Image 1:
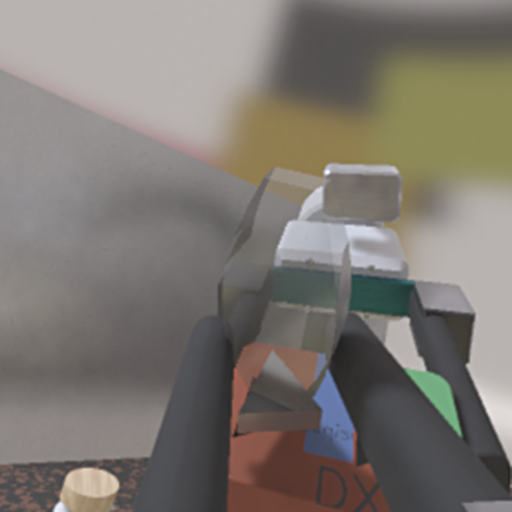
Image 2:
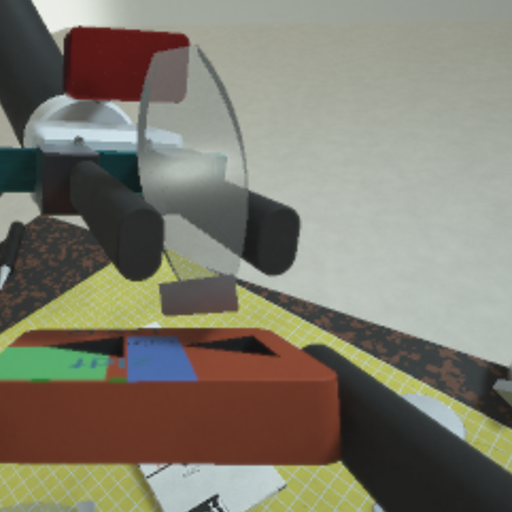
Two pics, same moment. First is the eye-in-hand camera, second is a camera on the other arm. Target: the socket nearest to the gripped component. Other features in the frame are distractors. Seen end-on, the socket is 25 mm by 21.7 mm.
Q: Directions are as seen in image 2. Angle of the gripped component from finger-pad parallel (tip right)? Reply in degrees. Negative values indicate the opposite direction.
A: 2
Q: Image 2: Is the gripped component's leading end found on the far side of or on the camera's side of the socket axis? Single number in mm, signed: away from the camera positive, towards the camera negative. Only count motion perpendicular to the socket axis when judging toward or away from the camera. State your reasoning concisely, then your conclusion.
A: Image 2: tip at (212, 312), socket at (237, 345)
Image 1: tip at (275, 409), socket at (264, 408)
Let g be the gap along the axis, d the offset away from image 2's camera, and s the offset to the right in image 2
s ≈ -5.9 mm
In image 2 it looks 8.3 mm out along the axis: 0.98 g + 0.21 d = 8.3
In image 1 it looks -0.1 mm out along the axis: 0.68 g - 0.67 d + 0.3 s = -0.1
Solving: g = 7.4 mm, d = 5.0 mm
=> 5.0
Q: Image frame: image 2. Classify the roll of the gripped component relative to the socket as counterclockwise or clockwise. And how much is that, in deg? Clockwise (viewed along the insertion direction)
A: Clockwise, 11 deg
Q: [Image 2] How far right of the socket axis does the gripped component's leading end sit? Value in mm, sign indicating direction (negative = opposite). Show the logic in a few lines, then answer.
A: Tip at (212, 312), socket at (237, 345)
Gap along the axis ≈ 7.5 mm
Pushed straight in, it lands at (213, 340)
Its miss has a component of 23.1 px left
Scale that way ≈ 3.9 px/mm
Offset = 23.1 / 3.9 = 5.9 mm
=> -5.9
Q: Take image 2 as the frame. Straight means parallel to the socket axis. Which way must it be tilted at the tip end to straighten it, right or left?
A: left
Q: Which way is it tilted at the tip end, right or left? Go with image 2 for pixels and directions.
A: right
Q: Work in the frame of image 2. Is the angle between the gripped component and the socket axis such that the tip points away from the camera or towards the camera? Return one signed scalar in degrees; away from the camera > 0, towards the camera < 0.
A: -7
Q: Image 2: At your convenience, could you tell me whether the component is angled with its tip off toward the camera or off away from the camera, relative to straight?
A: Toward
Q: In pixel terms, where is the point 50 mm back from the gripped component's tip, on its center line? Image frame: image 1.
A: (287, 280)
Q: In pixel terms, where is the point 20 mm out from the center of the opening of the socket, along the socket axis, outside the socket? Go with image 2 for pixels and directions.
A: (233, 267)
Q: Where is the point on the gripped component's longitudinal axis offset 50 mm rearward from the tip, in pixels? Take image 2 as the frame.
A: (188, 140)
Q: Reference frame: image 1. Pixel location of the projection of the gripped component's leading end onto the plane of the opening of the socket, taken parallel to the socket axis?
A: (275, 428)
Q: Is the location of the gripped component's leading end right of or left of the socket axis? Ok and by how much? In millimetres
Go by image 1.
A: Right, 3.4 mm
